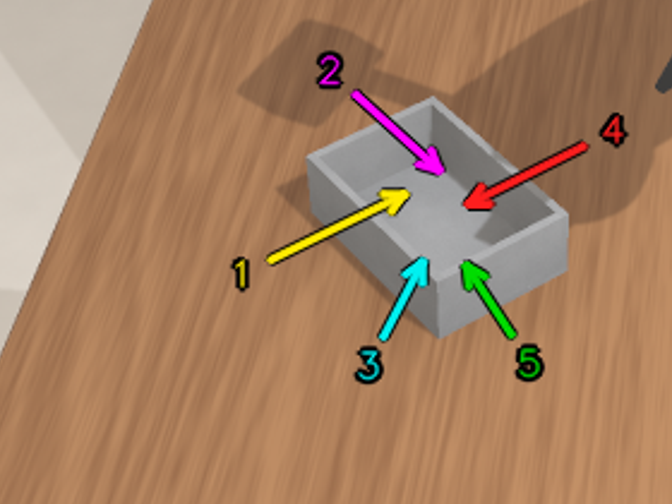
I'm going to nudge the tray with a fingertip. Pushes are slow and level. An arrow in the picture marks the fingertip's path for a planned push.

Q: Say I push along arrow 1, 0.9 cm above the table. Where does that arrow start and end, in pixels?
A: From [270, 260] to [404, 194]

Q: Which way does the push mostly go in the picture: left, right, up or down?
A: right

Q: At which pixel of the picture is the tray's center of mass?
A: [436, 220]

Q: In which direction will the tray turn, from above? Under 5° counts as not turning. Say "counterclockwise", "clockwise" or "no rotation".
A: clockwise
